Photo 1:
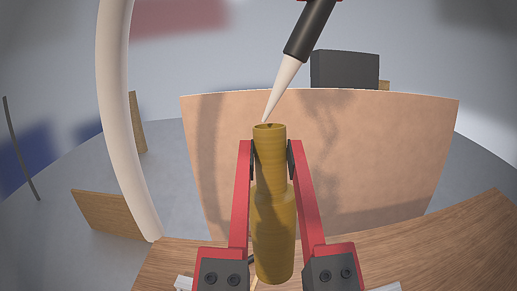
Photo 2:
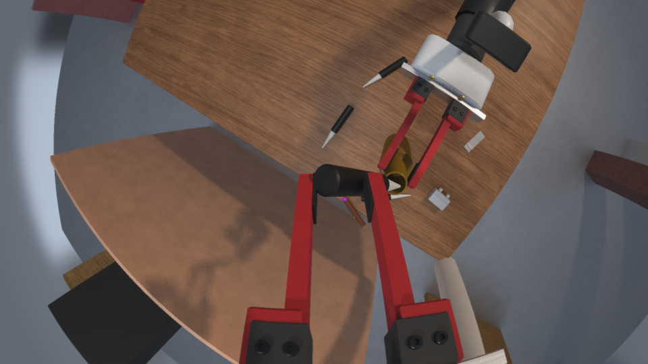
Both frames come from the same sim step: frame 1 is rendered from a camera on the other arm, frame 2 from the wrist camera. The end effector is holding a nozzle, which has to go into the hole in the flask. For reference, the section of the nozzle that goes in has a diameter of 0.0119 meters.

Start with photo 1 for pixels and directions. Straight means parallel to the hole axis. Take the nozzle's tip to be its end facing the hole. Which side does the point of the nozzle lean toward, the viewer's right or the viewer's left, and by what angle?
The viewer's left, 27.8°
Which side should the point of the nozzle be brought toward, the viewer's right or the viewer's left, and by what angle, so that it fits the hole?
The viewer's right, 27.8°
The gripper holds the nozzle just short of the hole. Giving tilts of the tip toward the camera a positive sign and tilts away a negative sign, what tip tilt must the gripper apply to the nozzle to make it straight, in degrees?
+9.7°
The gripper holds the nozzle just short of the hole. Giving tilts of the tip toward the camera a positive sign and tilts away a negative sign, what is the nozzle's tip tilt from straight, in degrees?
-9.7°
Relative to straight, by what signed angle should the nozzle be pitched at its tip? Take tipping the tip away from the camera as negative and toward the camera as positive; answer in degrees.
+9.7°
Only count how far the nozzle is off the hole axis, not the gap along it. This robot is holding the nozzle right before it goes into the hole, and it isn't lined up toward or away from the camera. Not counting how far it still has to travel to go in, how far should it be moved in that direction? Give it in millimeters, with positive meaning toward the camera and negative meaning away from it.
-1.5 mm
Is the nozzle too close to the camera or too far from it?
Too close
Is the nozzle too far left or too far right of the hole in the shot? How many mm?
Left, 3.7 mm
